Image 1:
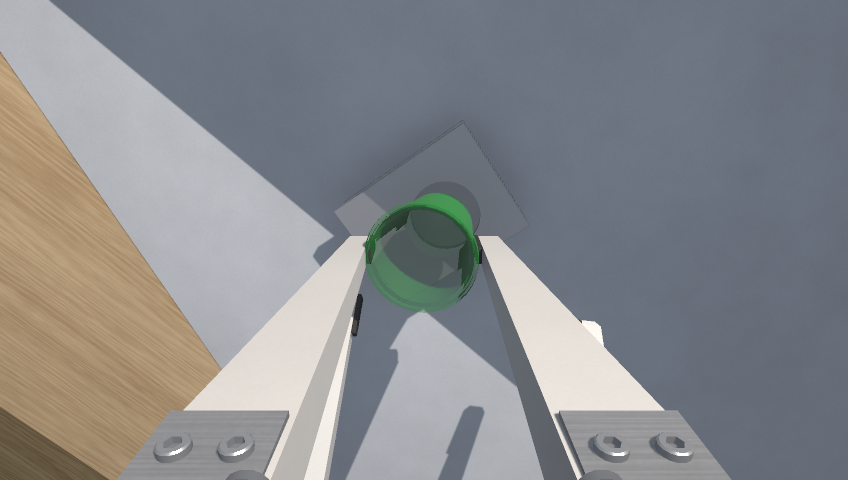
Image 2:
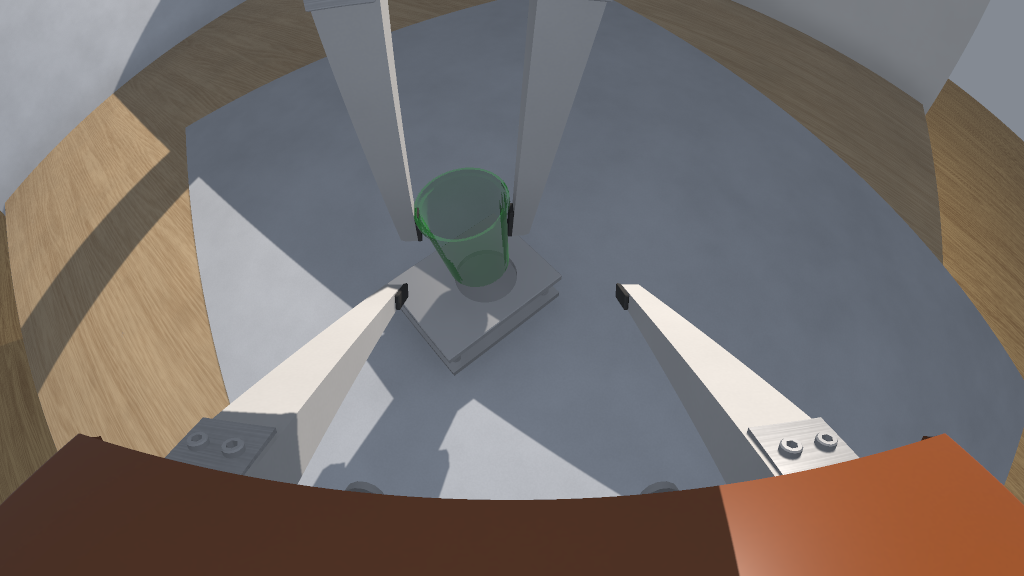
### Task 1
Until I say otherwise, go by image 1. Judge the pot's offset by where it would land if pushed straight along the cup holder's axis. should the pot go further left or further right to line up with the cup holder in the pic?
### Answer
further right

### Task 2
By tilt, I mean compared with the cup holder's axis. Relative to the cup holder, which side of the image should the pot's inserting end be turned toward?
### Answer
Left

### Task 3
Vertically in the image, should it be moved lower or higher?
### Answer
Higher

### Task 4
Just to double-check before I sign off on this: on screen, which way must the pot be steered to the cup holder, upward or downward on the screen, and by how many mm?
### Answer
Upward, 0.8 mm
